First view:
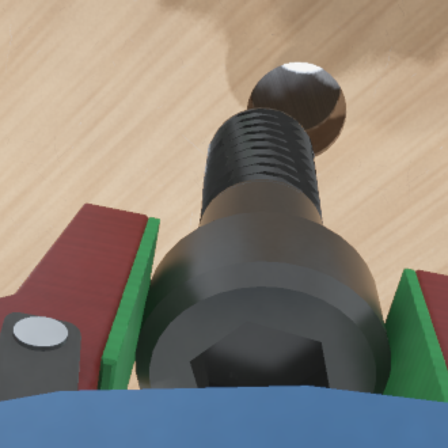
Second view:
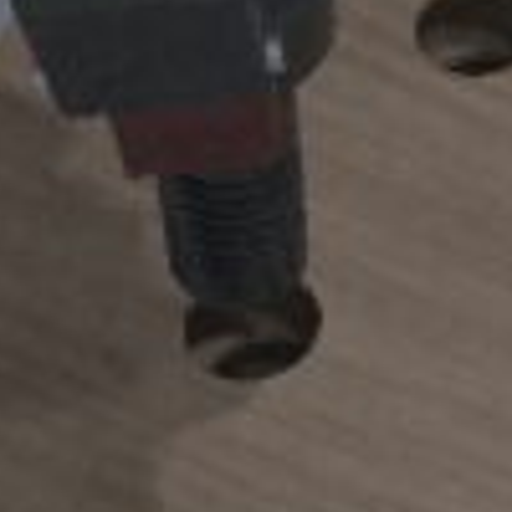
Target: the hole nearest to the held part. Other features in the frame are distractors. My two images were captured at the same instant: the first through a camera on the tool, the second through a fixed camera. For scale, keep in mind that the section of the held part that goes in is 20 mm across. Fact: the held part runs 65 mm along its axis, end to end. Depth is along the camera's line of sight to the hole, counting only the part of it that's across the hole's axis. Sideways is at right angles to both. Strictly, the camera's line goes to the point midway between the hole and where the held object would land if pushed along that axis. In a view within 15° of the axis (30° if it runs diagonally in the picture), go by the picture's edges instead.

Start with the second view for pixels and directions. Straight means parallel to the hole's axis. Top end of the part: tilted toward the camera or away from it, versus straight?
Away
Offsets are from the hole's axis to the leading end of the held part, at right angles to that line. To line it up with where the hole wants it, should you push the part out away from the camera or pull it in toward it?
Push out
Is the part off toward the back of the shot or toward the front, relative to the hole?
Toward the front
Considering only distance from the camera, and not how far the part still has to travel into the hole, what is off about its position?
It is too close to the camera
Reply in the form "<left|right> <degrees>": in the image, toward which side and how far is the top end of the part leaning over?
right 5
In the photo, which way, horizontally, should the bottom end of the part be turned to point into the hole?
Right
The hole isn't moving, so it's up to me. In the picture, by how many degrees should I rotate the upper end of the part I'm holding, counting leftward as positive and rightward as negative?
5°
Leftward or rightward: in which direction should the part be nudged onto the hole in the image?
Leftward
